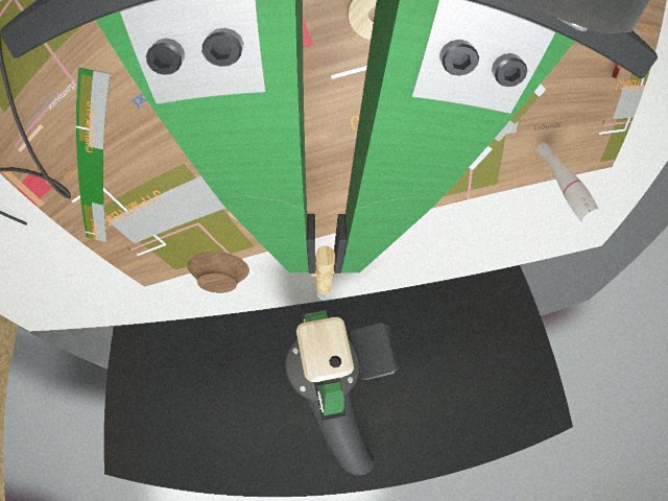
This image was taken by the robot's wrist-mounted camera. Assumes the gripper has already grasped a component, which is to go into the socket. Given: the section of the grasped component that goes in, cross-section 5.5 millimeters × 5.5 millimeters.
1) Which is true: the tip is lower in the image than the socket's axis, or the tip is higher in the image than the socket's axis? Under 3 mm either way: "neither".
higher

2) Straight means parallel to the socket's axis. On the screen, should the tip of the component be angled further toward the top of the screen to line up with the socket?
No

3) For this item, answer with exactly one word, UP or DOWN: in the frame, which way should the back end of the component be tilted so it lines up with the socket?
UP

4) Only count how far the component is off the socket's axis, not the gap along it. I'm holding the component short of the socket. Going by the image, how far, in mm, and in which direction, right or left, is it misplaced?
6.1 mm, left

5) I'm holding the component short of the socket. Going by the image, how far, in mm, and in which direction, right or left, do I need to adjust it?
6.1 mm, right

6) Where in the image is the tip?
[323, 294]

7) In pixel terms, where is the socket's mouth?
[335, 361]

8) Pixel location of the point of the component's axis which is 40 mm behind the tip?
[324, 265]

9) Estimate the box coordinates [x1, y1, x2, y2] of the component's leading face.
[317, 288, 328, 299]

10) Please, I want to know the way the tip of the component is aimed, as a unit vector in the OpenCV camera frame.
[-0.06, 0.38, 0.92]

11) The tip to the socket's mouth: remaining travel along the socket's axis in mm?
Unclear from nearly end-on: roughly 0 to 5 mm. A side view would help.

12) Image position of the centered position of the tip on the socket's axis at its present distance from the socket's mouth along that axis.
[335, 361]

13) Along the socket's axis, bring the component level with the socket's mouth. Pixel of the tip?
[323, 294]

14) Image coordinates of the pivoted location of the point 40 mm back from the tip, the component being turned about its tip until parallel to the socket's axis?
[325, 262]

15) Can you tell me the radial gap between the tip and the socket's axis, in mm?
33.4 mm
